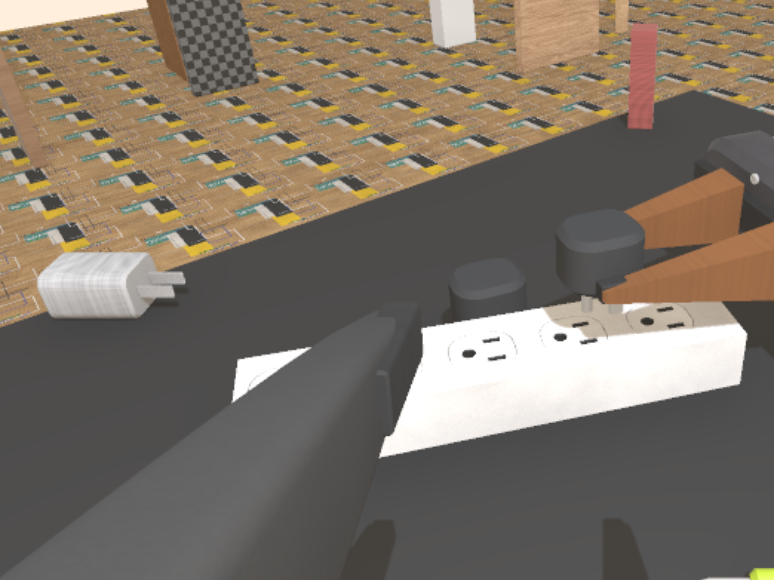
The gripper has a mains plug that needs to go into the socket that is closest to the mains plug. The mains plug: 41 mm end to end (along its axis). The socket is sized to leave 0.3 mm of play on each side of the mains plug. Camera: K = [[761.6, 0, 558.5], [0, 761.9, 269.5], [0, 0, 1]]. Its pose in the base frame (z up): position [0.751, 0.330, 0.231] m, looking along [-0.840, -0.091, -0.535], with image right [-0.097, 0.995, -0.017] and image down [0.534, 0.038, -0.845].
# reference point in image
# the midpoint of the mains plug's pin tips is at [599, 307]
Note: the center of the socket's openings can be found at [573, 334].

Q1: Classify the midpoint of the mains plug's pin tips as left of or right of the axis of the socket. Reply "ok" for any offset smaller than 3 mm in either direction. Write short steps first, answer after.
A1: Lower end at [599, 307], socket at [573, 334]
Gap along the axis ≈ 11.4 mm
Pushed straight in, it lands at [598, 328]
Its miss has a component of 25.5 px right
Scale that way ≈ 2.28 px/mm
Offset = 25.5 / 2.28 = 11.2 mm
=> Right

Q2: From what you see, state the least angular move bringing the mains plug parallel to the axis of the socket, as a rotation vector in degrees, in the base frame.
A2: [0, 0, 0]

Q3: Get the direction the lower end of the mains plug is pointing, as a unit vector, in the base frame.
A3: [0.00, 0.00, -1.00]

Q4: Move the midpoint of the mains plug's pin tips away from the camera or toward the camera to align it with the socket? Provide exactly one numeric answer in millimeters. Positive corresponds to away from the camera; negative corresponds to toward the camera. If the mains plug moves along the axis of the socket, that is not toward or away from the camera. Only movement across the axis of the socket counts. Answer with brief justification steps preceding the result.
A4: Lower end at [599, 307], socket at [573, 334]
Gap along the axis ≈ 11.4 mm
Pushed straight in, it lands at [598, 328]
Its miss has a component of 6.1 px away from the camera
Scale that way ≈ 1.37 px/mm
Offset = 6.1 / 1.37 = 4.5 mm
=> -4.5

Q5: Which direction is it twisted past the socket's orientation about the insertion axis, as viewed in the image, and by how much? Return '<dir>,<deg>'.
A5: counterclockwise,6

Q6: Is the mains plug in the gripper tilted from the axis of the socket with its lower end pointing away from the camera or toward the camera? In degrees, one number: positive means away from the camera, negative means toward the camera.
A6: 0

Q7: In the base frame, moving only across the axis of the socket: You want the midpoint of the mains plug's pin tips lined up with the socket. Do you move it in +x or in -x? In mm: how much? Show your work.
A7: Move right ≈ -11.2 mm, along [-0.06, 1.00, 0.00]
Move away from the camera ≈ -4.5 mm, along [-1.00, -0.06, 0.00]
x: -11.2 × -0.06 + -4.5 × -1.0 = 5.2 mm
=> +x, 5.2 mm

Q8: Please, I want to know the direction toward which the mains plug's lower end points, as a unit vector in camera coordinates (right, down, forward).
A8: [0.02, 0.84, 0.54]

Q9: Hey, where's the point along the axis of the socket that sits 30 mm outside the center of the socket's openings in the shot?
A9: [572, 277]

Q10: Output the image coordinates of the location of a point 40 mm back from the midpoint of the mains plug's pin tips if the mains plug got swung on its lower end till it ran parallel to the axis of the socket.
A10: [600, 226]
